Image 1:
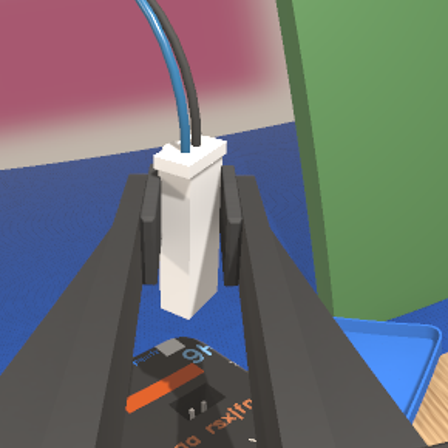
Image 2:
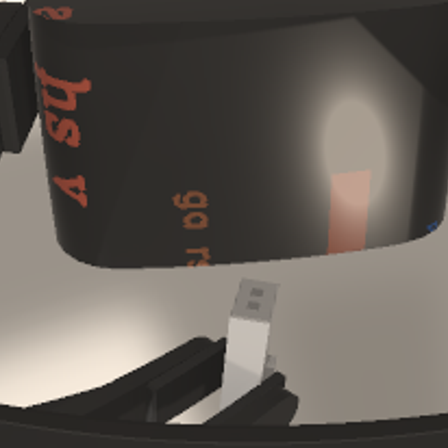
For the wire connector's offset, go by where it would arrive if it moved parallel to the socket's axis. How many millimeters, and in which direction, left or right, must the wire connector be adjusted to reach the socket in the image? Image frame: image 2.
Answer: 1 mm, left
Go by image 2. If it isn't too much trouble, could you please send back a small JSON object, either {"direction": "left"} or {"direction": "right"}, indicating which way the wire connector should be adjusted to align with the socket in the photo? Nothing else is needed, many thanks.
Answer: {"direction": "left"}
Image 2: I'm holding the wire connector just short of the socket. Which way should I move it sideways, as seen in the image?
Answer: Left.
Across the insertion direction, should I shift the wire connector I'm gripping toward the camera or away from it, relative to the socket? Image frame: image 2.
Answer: I should shift it toward the camera.
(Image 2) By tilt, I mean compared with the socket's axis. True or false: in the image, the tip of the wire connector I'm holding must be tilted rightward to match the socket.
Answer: False
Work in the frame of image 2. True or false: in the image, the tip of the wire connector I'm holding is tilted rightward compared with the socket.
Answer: True
